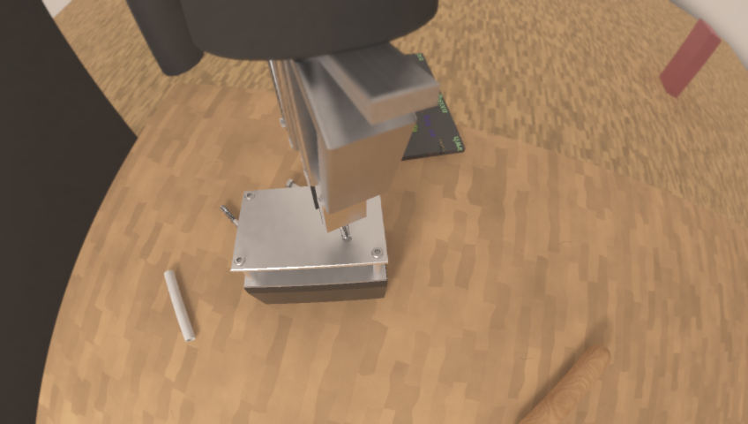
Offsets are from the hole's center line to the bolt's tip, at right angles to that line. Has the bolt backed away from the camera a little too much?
Yes

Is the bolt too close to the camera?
No.

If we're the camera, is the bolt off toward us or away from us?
away from us
